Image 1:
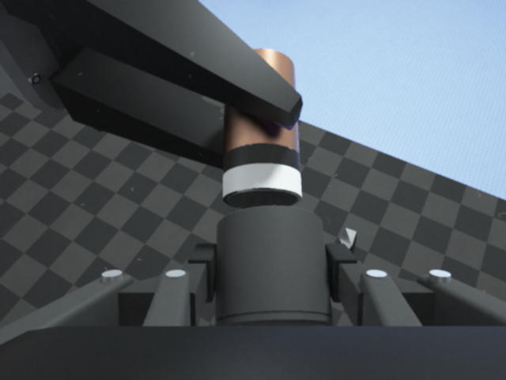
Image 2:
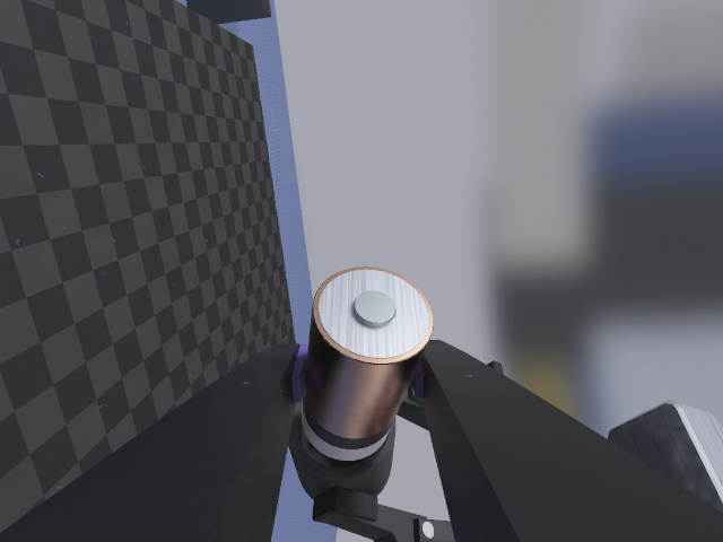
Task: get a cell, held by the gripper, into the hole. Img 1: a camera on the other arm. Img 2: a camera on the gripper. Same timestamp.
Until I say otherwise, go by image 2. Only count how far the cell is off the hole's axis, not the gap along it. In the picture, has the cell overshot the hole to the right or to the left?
It has overshot to the right.

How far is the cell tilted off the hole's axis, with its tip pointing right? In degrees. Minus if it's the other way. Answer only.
-9

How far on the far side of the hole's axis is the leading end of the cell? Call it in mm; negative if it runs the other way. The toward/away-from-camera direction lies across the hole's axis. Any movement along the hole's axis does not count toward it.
-2

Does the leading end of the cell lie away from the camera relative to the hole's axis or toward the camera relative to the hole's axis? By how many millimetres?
toward, 2 mm
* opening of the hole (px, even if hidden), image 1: (269, 226)
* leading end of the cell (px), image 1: (262, 200)
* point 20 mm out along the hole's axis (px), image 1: (267, 172)
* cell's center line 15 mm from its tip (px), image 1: (261, 158)
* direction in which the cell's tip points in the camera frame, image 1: [0.01, 0.95, -0.30]
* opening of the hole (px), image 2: (340, 420)
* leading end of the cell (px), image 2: (346, 415)
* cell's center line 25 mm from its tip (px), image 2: (358, 371)
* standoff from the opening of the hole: 8 mm
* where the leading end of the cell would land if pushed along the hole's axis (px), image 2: (347, 427)
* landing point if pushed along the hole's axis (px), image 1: (263, 223)

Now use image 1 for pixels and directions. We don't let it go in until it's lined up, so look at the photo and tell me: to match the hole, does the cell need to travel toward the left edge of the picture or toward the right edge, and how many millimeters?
Toward the right edge, 2 mm
